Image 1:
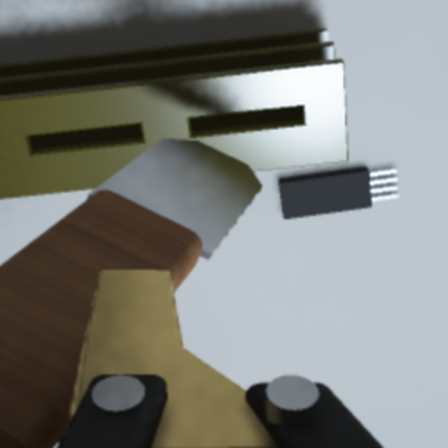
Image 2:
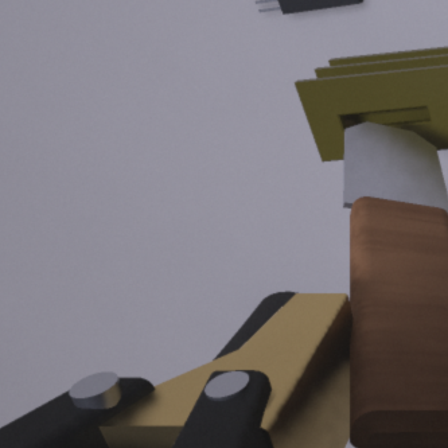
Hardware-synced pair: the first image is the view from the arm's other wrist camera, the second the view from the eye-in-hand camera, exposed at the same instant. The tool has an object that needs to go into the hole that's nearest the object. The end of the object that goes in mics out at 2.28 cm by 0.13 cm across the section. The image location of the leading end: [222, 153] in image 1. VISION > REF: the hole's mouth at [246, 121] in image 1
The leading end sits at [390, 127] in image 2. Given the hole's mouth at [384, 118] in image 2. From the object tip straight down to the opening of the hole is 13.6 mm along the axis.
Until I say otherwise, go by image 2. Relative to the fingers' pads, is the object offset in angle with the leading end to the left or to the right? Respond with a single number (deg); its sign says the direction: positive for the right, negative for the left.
-16.9
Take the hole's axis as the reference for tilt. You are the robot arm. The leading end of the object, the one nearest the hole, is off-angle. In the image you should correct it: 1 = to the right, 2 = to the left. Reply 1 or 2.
1
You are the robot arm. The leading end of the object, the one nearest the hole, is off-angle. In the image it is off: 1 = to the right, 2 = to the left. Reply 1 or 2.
2
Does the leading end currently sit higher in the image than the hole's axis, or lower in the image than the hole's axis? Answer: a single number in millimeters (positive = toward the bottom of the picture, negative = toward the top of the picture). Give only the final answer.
-2.1
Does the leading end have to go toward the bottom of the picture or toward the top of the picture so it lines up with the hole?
down
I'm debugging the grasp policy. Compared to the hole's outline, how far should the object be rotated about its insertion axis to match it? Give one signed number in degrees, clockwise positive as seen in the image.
-27.0°
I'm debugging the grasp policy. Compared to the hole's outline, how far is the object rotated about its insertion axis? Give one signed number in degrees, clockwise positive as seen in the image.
27.0°
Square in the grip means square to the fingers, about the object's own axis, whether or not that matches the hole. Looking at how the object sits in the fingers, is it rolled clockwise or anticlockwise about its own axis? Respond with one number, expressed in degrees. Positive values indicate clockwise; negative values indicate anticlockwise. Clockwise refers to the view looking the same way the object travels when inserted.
21.0
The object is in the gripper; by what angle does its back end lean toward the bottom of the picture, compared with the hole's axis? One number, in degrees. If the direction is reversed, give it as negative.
6.2
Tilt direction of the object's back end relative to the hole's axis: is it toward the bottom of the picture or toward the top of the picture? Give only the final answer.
down
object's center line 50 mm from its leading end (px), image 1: [133, 241]
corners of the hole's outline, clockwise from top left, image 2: [338, 115], [426, 106], [430, 121], [343, 130]
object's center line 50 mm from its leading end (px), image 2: [402, 229]
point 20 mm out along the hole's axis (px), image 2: [362, 143]
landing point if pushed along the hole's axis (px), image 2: [403, 111]
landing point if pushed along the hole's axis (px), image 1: [221, 130]
